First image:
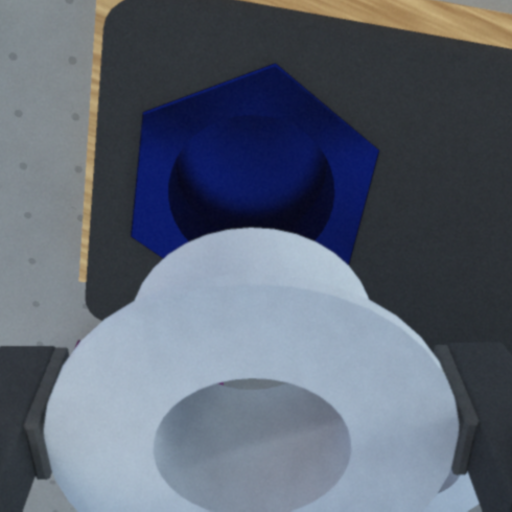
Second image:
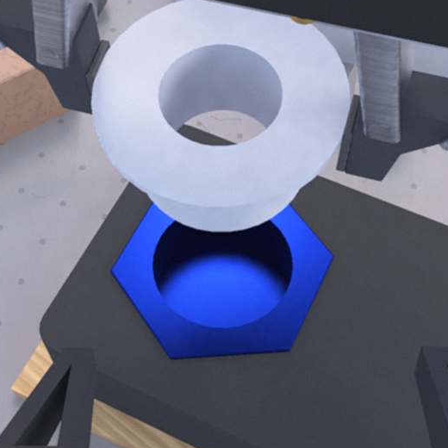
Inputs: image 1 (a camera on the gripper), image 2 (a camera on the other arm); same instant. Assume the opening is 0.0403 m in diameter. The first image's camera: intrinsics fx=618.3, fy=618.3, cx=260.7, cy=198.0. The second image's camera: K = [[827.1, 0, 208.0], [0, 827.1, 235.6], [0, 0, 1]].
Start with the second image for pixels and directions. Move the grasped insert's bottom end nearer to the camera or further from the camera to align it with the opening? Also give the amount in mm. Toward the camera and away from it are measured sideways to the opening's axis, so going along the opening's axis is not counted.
1 mm further
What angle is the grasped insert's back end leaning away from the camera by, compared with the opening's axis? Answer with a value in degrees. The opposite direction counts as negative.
-3
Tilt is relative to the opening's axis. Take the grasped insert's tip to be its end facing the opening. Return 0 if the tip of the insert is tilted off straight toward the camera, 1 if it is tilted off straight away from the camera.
1
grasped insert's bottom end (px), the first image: (252, 331)
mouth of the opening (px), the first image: (251, 195)
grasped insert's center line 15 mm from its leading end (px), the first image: (252, 400)
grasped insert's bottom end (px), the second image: (222, 155)
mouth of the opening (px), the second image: (222, 262)
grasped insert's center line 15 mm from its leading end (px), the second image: (221, 118)
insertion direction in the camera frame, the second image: [0.01, 0.50, 0.87]
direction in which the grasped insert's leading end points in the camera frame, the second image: [0.03, 0.45, 0.89]
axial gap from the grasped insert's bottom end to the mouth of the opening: 54 mm
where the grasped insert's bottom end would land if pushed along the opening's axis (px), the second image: (222, 264)
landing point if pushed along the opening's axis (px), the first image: (251, 197)
